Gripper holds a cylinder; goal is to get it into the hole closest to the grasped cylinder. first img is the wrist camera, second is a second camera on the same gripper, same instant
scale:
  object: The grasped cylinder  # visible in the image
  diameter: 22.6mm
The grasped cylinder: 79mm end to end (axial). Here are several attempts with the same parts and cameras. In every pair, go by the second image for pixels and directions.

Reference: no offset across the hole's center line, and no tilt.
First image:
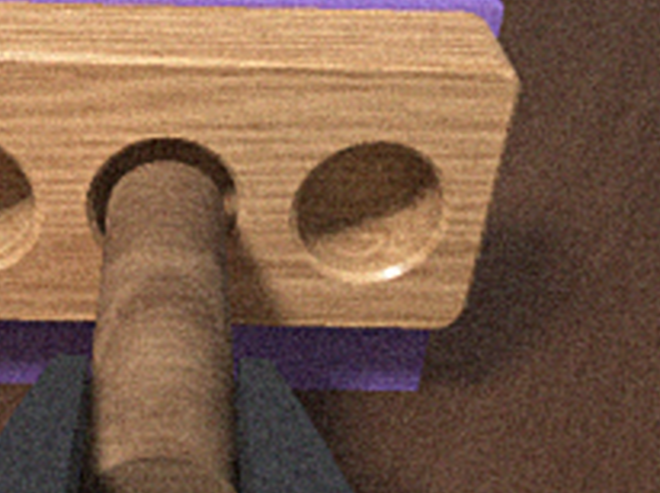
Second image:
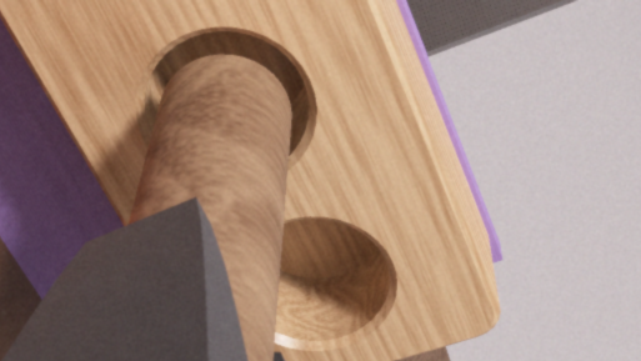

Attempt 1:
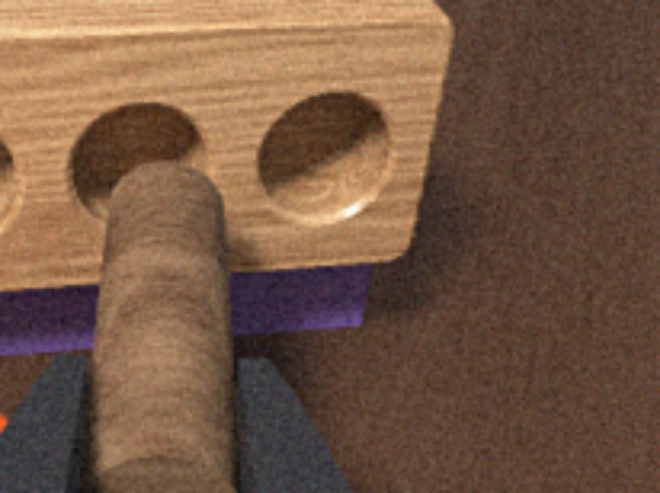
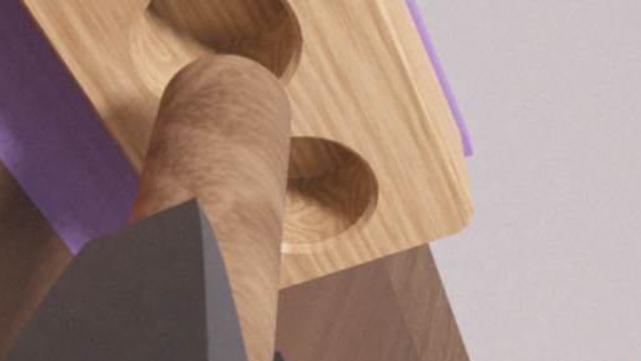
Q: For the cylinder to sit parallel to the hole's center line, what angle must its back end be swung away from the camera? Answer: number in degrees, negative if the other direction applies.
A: +9

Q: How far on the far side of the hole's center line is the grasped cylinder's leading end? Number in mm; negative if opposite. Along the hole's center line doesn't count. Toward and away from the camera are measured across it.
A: +1

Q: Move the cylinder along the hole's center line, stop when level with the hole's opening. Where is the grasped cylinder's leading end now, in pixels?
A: (226,52)

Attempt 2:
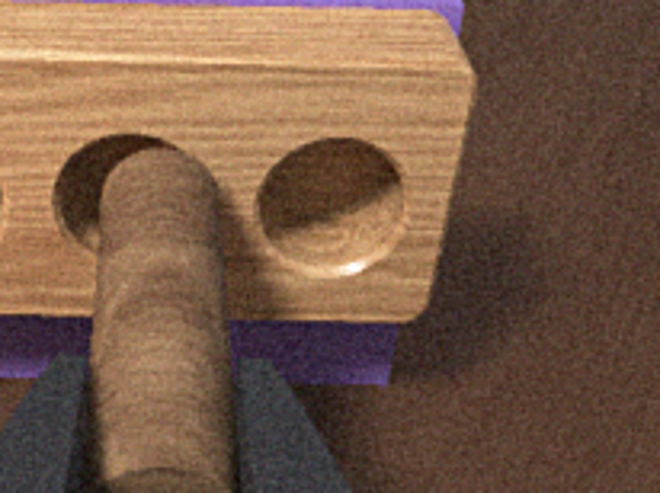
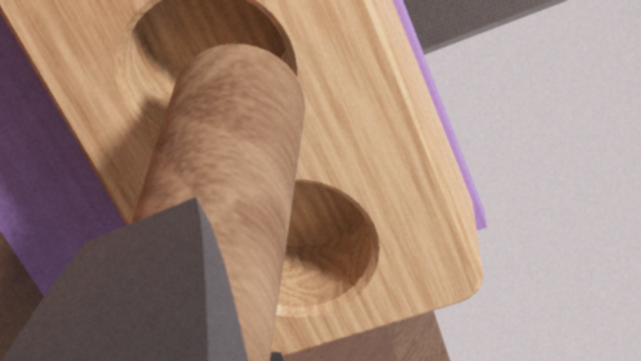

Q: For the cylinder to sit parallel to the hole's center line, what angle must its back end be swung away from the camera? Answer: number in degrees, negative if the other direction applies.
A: -3

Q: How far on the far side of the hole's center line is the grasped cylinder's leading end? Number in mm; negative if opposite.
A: +3

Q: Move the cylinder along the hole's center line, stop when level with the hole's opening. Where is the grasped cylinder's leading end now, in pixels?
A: (240,93)
